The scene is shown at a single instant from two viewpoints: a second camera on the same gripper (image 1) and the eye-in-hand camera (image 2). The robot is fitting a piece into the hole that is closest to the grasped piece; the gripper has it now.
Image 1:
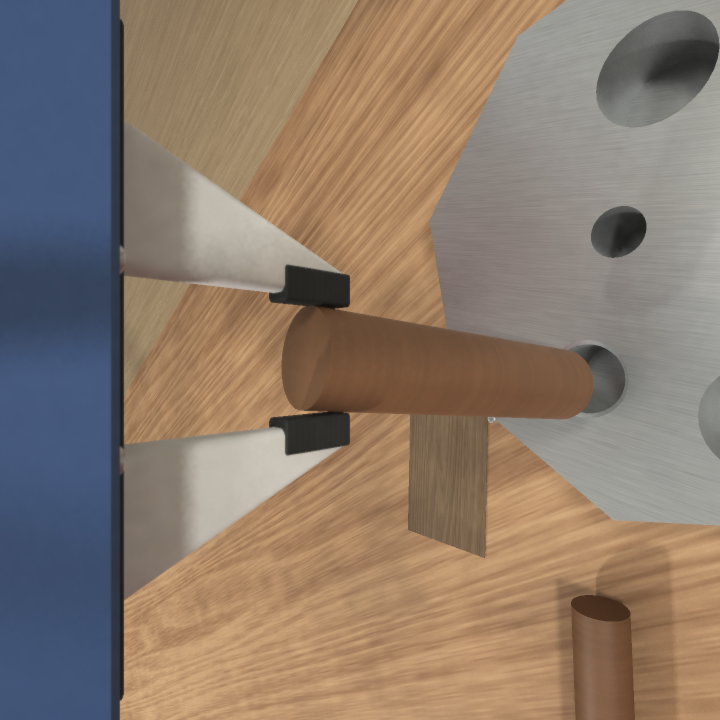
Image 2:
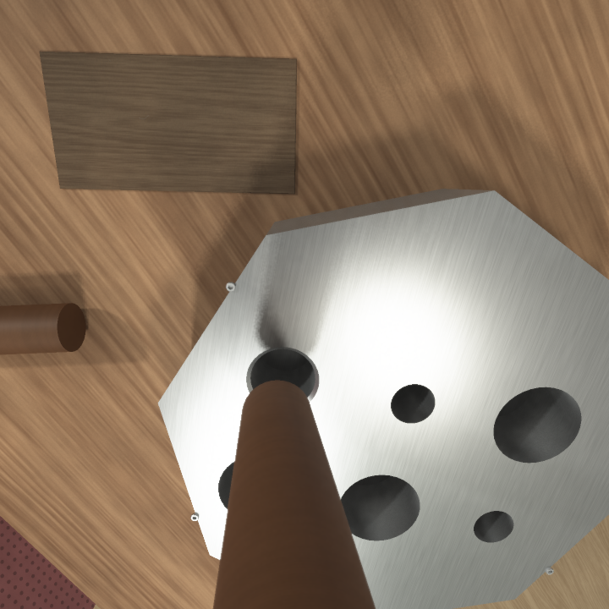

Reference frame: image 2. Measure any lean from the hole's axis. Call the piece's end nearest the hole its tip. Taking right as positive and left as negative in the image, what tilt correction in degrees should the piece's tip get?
4°

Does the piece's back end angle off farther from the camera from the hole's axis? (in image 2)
No
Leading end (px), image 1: [559, 384]
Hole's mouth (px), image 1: [585, 378]
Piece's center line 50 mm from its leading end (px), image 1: [480, 376]
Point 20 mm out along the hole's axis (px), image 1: [568, 380]
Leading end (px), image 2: [276, 414]
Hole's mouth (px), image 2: [282, 380]
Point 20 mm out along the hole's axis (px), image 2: [281, 401]
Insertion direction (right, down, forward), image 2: [-0.01, -0.29, 0.96]
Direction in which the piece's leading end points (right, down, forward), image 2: [-0.10, -0.11, 0.99]
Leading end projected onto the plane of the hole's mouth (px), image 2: [279, 381]
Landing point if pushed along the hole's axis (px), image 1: [585, 381]

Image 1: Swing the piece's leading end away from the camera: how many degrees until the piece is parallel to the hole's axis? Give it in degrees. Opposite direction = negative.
10

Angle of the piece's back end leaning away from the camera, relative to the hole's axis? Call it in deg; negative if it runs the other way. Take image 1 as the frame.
10
